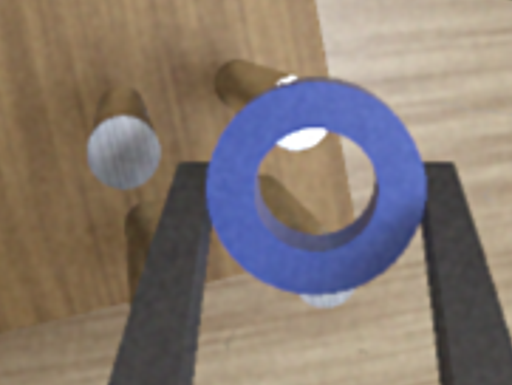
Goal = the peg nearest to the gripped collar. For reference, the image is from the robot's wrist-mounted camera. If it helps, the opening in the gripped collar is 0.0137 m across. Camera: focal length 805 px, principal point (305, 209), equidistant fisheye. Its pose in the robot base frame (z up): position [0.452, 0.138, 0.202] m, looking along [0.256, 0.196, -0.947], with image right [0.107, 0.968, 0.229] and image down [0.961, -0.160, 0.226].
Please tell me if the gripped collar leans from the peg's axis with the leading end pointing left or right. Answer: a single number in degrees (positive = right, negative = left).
14
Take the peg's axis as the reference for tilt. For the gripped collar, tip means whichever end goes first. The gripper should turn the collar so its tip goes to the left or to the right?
So the tip goes to the left.
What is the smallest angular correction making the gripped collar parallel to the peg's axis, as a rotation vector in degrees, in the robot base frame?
[-14, 0, 0]
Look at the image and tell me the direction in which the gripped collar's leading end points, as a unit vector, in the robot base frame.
[0.00, 0.24, -0.97]
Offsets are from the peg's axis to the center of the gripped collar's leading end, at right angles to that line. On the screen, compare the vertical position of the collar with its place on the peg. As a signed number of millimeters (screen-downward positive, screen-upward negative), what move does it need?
-4.2 mm
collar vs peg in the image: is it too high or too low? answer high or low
low
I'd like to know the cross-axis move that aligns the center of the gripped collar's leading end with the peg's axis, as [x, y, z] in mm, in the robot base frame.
[-3.7, 4.8, 0.0]
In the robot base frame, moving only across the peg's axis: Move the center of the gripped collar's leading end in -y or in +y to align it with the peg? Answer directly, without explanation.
+y
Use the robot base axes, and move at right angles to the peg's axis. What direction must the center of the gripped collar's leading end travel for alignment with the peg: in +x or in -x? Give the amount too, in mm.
3.7 mm -x
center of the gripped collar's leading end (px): (316, 178)
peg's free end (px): (296, 113)
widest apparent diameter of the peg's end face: 71 px
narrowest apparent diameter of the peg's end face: 69 px
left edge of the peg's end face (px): (261, 114)
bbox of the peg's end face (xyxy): [261, 77, 330, 148]
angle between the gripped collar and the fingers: 28°
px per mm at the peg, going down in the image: 6.5
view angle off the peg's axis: 14°
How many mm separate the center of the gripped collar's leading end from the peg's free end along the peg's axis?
Hard to tell when looking along the axis: roughly 23 to 36 mm. A look from the side would settle it.
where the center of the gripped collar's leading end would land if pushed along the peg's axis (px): (268, 141)
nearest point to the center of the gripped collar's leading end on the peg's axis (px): (352, 141)
